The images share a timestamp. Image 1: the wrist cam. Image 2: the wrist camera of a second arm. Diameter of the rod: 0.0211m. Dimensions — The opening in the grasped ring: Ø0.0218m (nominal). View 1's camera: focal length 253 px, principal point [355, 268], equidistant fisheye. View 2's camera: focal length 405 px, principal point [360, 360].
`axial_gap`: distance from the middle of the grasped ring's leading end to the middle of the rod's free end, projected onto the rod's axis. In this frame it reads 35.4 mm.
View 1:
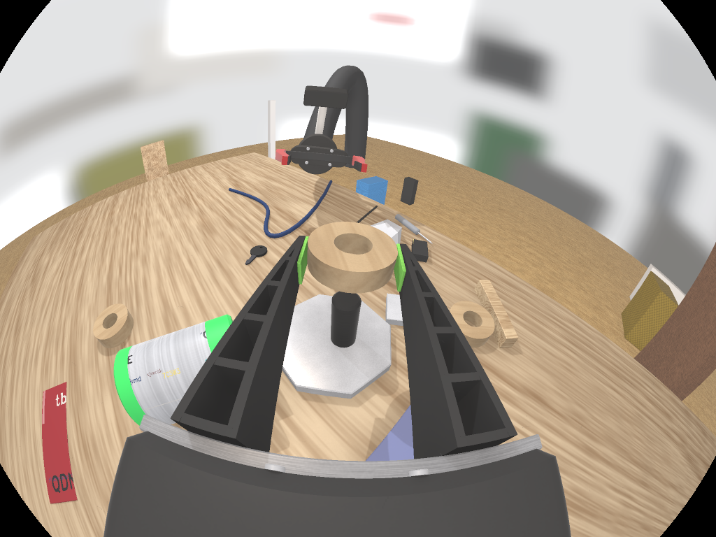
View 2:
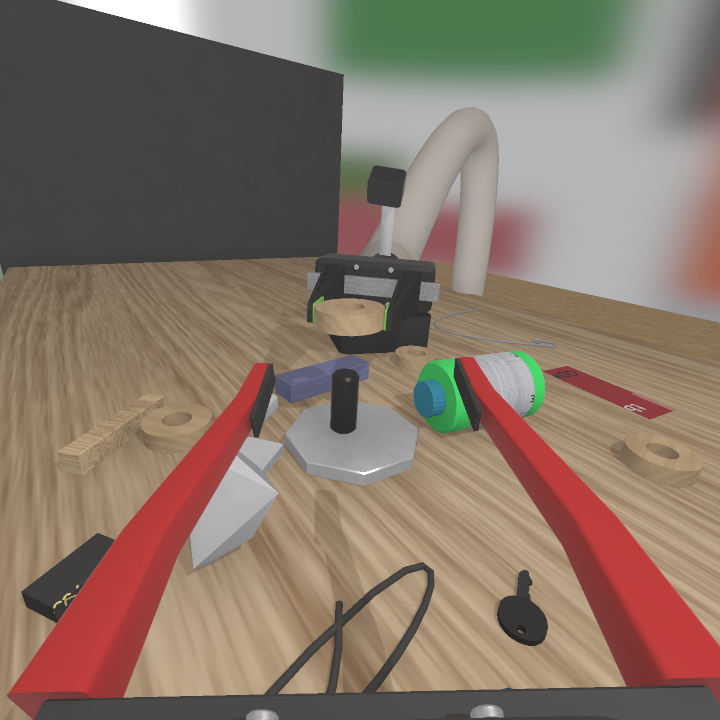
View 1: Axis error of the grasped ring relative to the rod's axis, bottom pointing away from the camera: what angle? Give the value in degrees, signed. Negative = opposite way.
0
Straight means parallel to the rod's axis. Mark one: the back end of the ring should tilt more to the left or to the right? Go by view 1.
left
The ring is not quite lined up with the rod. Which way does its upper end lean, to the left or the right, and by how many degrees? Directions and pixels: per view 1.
To the right, 2°
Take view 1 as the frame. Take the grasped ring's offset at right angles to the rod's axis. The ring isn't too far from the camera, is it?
No, it isn't.
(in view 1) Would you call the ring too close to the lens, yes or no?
Yes
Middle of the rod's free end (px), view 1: [346, 298]
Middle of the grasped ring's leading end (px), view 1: [350, 263]
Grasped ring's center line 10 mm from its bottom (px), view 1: [352, 249]
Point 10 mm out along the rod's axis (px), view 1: [347, 287]
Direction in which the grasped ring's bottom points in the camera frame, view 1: [-0.13, 0.78, 0.61]
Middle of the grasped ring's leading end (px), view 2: [349, 325]
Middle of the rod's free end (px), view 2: [345, 373]
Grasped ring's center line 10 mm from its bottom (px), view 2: [349, 312]
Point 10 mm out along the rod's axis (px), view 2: [346, 360]
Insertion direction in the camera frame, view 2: [-0.06, 0.93, 0.37]
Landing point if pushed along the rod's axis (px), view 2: [347, 369]
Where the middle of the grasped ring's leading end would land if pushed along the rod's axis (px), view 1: [346, 305]
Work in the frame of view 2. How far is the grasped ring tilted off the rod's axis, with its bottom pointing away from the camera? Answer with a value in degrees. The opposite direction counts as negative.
0
